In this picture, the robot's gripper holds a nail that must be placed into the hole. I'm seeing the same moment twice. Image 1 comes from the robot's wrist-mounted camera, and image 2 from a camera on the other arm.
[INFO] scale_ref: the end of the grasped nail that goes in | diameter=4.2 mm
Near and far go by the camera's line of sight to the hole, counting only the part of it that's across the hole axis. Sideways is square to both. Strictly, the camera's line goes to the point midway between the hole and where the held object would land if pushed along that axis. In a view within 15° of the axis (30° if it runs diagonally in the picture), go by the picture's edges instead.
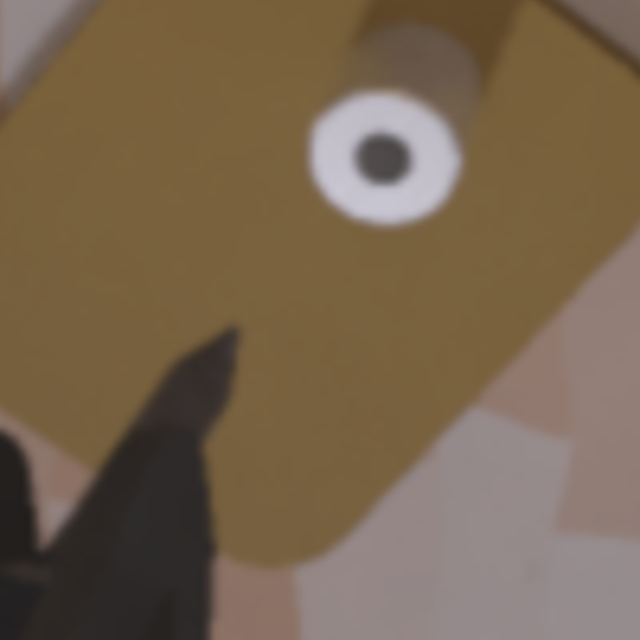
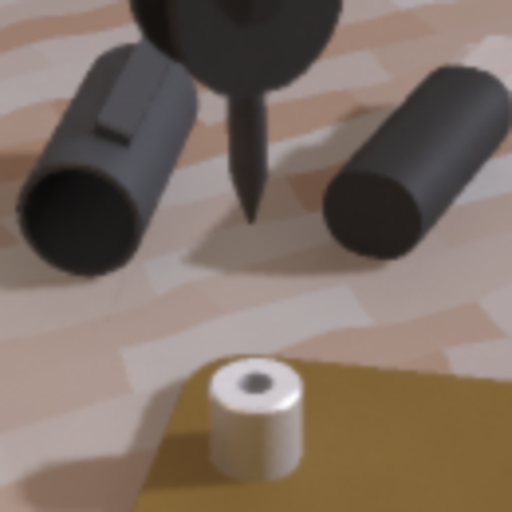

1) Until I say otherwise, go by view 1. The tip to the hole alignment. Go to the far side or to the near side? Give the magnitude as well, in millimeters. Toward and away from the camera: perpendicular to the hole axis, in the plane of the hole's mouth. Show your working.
View 1: tip at (235, 329), hole at (383, 159)
View 2: tip at (251, 223), hole at (255, 383)
Let g be the gap along the axis, d the offset away from view 1's camera, and s the offset to the right in view 1
s ≈ -4.7 mm
In view 1 it looks 12.5 mm out along the axis: 0.53 g + 0.85 d + 0.02 s = 12.5
In view 2 it looks 17.5 mm out along the axis: 0.81 g + 0.05 d + 0.58 s = 17.5
Solving: g = 25.0 mm, d = -0.8 mm
Answer: 0.8 mm to the far side
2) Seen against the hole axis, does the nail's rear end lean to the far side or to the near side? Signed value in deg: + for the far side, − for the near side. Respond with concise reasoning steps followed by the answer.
Tip at (235, 329)
10 mm back along its center line: (174, 422)
If it were straight, that would be at (188, 433)
The difference has a component of 5.2 px to the near side
At about 14.6 px/mm, that's 5.2 / 14.6 = 0.4 mm
Its rear end leans asin(0.4 / 10) = 2° that way, so its tip points to the far side
Answer: -2
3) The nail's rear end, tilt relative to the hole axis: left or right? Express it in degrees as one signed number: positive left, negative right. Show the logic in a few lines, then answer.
Tip at (235, 329)
10 mm back along its center line: (174, 422)
If it were straight, that would be at (188, 433)
The difference has a component of 16.6 px left
At about 17.58 px/mm, that's 16.6 / 17.58 = 0.9 mm
Its rear end leans asin(0.9 / 10) = 5° that way, so its tip points right
Answer: +5
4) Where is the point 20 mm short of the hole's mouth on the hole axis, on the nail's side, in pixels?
(321, 319)
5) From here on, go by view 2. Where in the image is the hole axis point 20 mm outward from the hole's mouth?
(254, 239)
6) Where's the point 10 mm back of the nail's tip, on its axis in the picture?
(248, 145)
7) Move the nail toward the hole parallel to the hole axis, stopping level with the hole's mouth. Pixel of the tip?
(252, 406)
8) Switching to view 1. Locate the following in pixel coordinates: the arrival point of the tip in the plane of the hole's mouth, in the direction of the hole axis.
(326, 127)
